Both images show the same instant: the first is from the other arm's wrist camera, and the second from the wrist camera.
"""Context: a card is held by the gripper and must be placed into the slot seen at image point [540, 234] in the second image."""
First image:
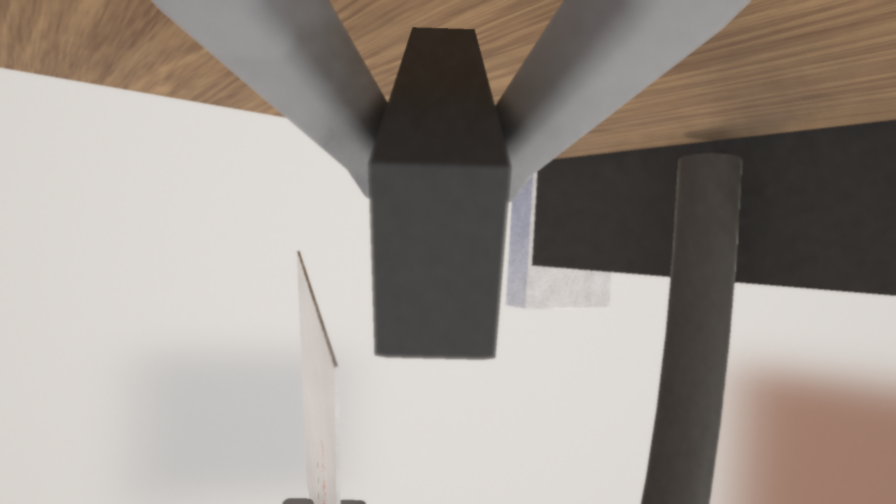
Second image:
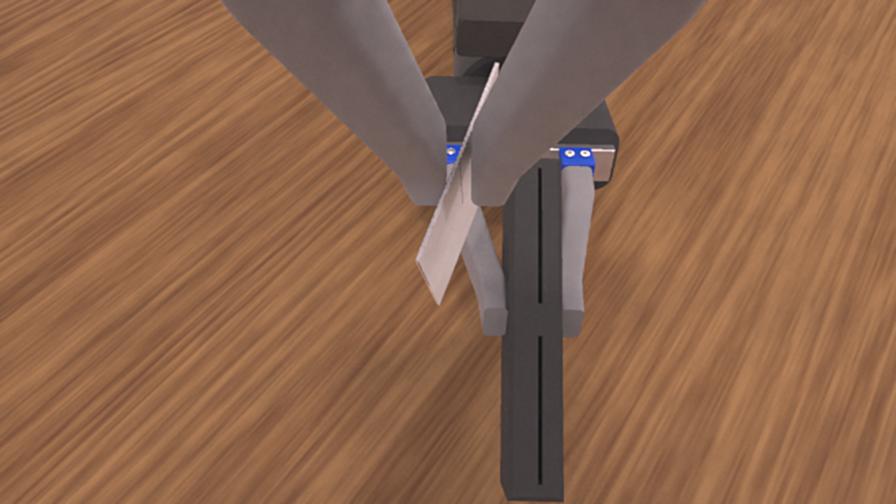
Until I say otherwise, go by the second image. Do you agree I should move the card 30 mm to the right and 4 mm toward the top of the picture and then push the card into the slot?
No. Swing the card's rear end 2.1 degrees to the right and 2.3 degrees toward the bottom of the picture, pivoting on its tip. Twist it 19.9 degrees anticlockwise, as seen from its rear end. Then make that move, and guide it straight in.

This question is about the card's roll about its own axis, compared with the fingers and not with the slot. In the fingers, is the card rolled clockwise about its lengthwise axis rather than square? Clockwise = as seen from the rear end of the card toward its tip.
Yes

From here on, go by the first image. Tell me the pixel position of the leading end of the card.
(314, 299)

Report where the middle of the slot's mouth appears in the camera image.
(444, 274)

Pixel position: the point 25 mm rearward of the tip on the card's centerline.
(317, 385)

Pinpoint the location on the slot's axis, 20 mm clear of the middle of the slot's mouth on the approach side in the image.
(441, 347)

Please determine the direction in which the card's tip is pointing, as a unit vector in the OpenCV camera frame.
[0.07, -0.90, -0.43]

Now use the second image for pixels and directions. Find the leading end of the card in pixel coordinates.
(464, 238)

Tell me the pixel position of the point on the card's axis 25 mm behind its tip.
(463, 222)

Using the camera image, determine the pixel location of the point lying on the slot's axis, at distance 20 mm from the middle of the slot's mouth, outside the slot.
(547, 223)

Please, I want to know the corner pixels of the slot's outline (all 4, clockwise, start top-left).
(538, 169), (542, 169), (542, 301), (538, 301)

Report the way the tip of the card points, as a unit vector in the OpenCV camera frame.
[0.04, 0.20, 0.98]

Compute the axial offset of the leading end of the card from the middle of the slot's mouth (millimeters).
10

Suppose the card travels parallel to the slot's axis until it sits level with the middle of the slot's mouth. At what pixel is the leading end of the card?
(463, 243)

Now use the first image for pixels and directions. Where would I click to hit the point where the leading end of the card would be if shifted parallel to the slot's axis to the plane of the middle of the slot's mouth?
(311, 261)

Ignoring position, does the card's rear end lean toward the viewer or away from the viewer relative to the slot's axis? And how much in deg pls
2.0 degrees toward

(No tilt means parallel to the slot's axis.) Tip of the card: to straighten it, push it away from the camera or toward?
Toward

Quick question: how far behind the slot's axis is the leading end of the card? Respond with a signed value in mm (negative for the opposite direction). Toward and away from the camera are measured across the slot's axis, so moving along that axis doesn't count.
+8

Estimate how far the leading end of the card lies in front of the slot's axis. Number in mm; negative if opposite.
-8
